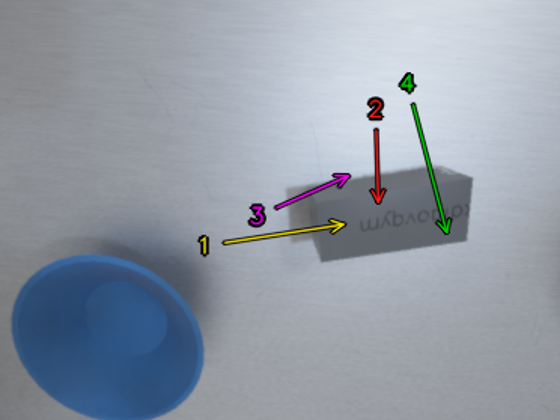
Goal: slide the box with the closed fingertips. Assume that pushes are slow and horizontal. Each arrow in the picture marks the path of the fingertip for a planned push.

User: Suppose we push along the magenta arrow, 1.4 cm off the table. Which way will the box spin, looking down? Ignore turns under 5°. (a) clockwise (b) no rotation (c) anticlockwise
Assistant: a
